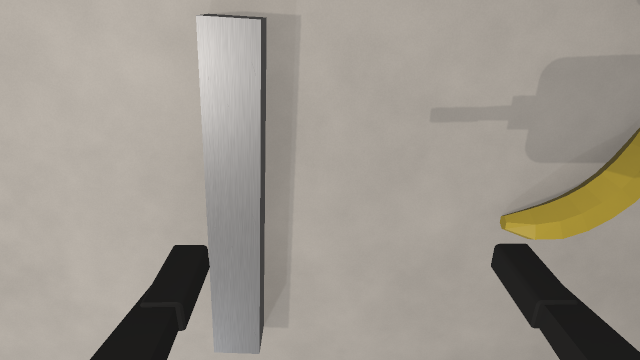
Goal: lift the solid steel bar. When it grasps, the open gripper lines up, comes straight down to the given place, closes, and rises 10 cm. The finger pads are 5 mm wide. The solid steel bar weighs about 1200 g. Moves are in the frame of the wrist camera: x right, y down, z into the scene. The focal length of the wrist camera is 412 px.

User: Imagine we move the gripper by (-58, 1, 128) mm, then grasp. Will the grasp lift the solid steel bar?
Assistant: Yes

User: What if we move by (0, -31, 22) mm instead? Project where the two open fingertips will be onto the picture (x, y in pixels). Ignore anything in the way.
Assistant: (227, 145) and (463, 145)

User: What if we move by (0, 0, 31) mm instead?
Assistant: (233, 239) and (454, 239)

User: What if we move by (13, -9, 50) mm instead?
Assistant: (277, 210) and (471, 209)

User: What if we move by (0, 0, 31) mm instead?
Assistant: (233, 239) and (453, 238)

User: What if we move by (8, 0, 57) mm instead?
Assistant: (267, 230) and (453, 229)

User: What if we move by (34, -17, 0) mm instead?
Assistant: (336, 194) and (617, 194)

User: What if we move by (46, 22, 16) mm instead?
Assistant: (373, 319) and (619, 317)
